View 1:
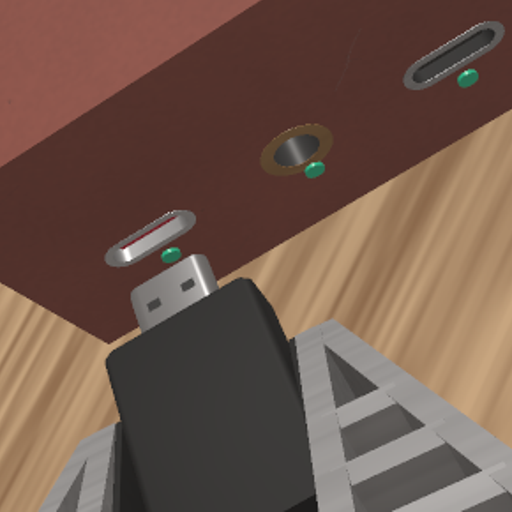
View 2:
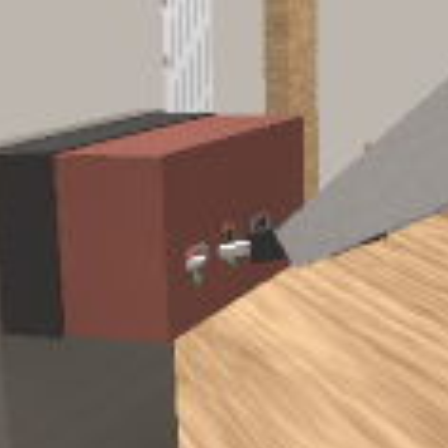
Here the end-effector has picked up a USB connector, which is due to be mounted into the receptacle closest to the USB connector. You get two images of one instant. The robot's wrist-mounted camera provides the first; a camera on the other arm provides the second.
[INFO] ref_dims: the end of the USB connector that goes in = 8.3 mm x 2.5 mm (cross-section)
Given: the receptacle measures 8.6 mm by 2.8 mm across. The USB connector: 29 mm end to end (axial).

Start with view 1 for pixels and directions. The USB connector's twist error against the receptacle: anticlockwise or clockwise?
The twist error is clockwise.
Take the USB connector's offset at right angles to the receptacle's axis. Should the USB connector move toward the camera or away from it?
away
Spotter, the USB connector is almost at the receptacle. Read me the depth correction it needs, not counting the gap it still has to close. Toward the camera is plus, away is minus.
-1.5 mm
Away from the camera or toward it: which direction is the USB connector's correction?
Away from the camera.
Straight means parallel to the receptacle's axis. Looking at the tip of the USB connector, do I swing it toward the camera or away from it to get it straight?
Toward
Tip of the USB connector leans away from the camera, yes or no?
Yes
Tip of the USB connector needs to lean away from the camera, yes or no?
No
